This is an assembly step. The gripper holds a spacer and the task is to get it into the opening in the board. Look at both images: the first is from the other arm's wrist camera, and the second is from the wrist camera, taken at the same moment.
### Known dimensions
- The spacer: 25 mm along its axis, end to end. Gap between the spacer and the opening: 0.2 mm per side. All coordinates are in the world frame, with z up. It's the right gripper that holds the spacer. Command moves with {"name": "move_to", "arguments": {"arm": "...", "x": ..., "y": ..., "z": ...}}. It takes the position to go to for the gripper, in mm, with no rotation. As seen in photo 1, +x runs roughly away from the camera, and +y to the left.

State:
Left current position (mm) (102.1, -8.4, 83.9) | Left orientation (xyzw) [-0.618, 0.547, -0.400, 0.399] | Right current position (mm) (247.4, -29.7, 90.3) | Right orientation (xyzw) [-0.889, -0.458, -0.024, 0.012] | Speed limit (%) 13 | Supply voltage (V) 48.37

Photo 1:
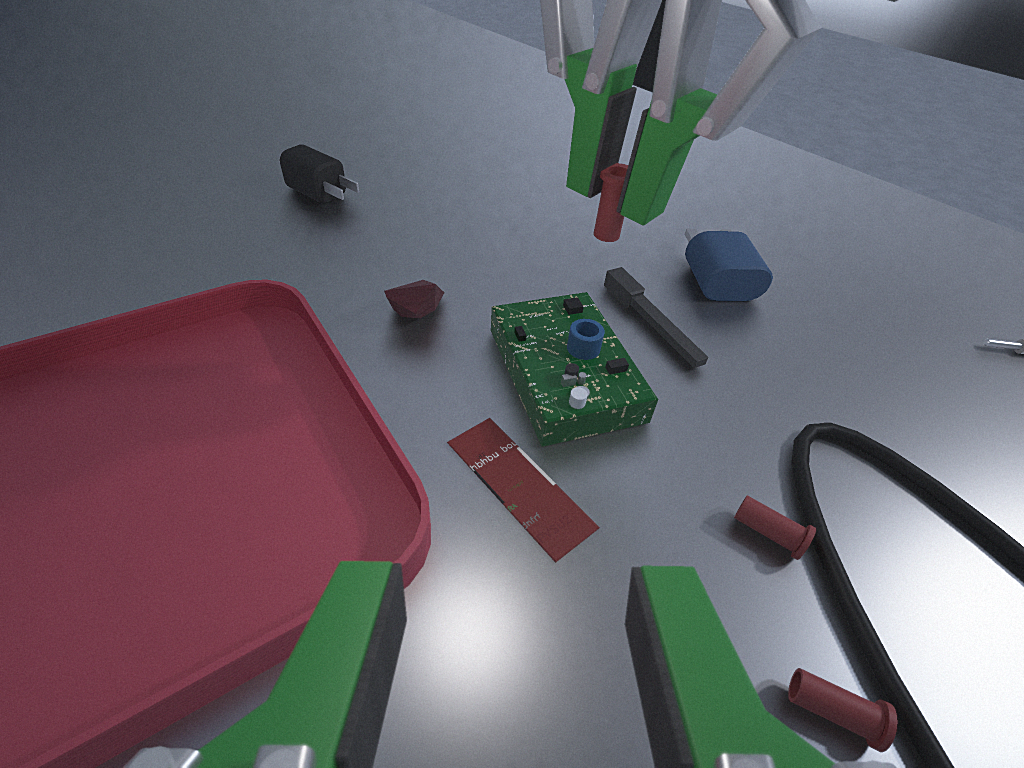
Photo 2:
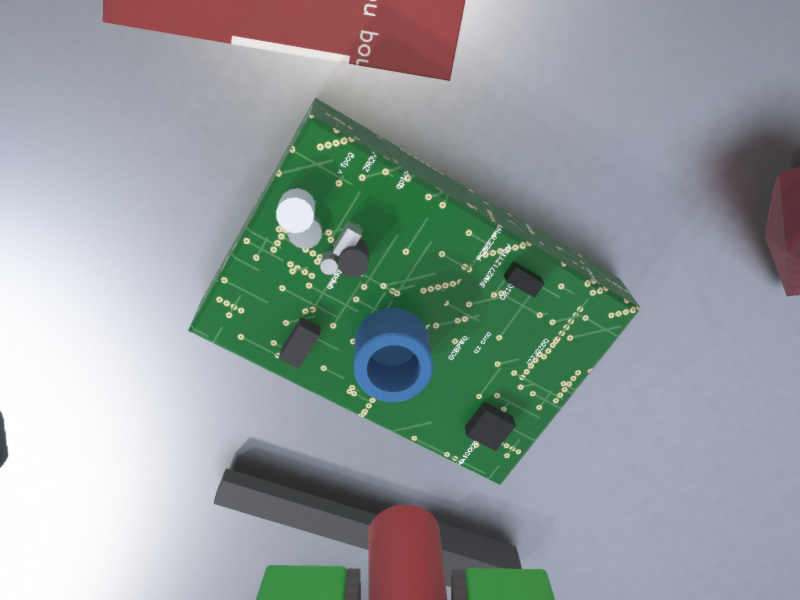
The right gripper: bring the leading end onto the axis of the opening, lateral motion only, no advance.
{"name": "move_to", "arguments": {"arm": "right", "x": 247.3, "y": -29.7, "z": 90.3}}
